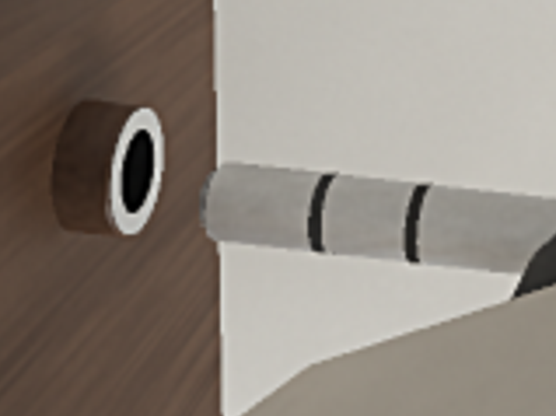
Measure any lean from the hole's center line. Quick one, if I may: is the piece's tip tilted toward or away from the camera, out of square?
Away
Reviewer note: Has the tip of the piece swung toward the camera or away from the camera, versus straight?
The tip has swung 4° away from the camera.
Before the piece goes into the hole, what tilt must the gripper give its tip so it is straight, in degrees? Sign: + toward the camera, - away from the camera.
+4°
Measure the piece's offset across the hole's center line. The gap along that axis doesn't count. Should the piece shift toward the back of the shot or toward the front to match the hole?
Toward the back
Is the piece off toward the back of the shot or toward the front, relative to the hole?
Toward the front
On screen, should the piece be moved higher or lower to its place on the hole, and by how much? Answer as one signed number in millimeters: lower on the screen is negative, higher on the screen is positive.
+1.7 mm
